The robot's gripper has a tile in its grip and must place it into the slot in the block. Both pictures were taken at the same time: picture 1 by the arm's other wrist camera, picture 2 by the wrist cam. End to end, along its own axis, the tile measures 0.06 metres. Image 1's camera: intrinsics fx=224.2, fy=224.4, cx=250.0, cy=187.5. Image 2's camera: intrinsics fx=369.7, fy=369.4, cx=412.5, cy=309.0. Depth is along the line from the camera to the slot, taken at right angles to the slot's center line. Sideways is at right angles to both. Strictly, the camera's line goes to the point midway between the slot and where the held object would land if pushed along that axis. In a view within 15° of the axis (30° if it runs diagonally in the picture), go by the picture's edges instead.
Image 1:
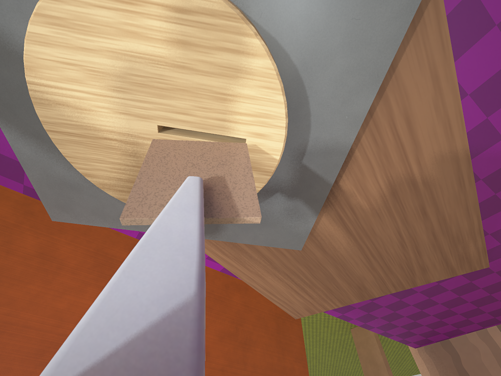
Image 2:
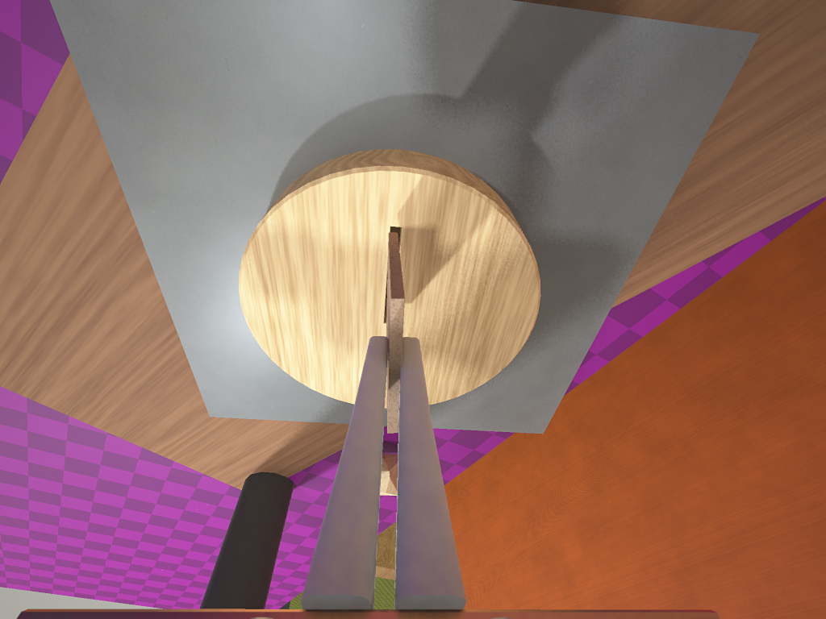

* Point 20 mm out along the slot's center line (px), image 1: (195, 151)
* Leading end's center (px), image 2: (391, 289)
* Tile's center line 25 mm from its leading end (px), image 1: (199, 169)
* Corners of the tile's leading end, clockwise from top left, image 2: (388, 232), (397, 232), (394, 338), (386, 338)
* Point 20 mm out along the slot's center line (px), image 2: (390, 304)

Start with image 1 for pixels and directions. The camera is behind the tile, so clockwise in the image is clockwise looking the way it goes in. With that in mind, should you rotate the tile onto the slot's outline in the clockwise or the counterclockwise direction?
Rotate it in the clockwise direction.

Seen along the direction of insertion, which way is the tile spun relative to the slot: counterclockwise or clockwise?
It's spun counterclockwise.
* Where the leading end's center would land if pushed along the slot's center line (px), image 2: (392, 277)
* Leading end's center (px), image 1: (201, 143)
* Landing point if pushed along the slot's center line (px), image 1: (204, 136)
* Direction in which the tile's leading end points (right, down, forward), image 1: [-0.12, -0.66, 0.74]
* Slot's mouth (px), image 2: (392, 279)
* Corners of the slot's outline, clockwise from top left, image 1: (157, 125), (246, 139), (245, 146), (158, 133)

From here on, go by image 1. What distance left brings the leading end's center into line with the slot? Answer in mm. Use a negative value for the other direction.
1.2

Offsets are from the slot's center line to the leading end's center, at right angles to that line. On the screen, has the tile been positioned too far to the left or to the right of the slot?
It has been positioned too far to the right.

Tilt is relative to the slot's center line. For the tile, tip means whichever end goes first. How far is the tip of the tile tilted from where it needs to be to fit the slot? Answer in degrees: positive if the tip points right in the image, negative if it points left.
-9°

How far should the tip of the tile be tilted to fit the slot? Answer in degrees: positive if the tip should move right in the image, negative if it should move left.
+9°
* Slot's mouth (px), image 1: (202, 136)
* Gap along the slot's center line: 10.4 mm
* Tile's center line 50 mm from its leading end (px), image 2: (394, 355)

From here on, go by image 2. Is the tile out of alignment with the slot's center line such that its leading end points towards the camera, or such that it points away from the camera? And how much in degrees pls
Away, 8°
